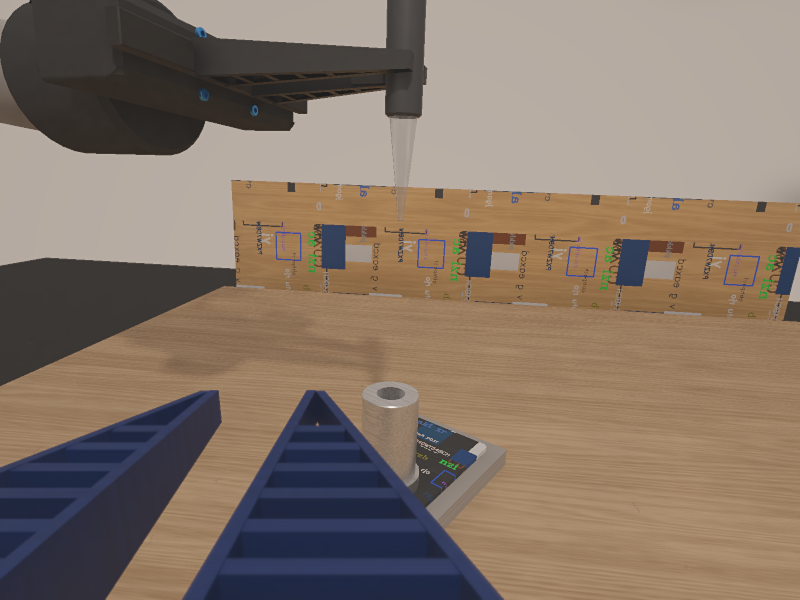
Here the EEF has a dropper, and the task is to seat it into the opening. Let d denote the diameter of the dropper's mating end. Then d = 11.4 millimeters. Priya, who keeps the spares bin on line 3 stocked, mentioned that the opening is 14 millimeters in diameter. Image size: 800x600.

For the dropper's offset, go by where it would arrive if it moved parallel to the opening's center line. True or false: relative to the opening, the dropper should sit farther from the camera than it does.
True

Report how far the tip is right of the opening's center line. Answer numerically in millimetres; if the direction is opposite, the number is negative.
1

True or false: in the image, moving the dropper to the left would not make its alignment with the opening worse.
True

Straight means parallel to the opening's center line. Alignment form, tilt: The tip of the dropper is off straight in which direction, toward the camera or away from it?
The tip is off straight by 2° away from the camera.

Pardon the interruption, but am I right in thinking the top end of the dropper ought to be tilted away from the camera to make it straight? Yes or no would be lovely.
Yes

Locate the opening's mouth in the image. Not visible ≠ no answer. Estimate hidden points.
(390, 393)

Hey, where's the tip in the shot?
(400, 220)

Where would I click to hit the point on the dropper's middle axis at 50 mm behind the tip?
(404, 94)

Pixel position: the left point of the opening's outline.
(376, 392)

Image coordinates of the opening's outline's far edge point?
(391, 387)

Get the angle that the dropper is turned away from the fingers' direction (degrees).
90°

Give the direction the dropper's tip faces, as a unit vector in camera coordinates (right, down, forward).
[-0.03, 0.96, 0.28]

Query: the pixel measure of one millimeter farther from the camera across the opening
0.9

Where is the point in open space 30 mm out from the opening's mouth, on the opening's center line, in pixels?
(393, 334)

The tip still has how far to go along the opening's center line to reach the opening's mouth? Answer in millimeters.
83 mm

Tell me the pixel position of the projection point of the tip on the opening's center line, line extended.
(397, 219)

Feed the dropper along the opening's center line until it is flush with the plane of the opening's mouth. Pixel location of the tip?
(393, 397)
